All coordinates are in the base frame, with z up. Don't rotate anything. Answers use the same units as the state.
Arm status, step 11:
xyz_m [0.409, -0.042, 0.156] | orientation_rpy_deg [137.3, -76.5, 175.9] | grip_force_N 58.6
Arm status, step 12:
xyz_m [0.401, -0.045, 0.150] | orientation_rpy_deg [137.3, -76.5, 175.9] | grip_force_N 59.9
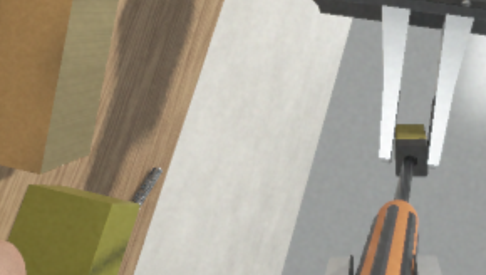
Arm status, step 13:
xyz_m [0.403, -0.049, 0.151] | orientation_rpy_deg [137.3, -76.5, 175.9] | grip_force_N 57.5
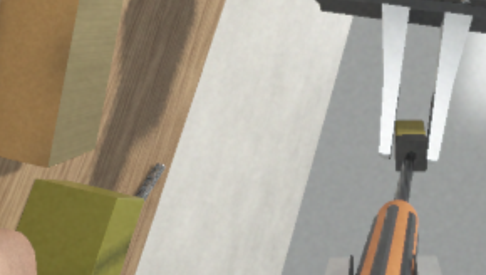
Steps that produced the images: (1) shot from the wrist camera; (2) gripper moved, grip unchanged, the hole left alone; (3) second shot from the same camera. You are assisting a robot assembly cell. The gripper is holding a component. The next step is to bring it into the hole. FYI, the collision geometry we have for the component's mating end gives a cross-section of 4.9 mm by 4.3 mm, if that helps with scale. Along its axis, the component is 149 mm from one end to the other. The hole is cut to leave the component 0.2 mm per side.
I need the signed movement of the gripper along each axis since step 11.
[-0.006, -0.007, -0.005]
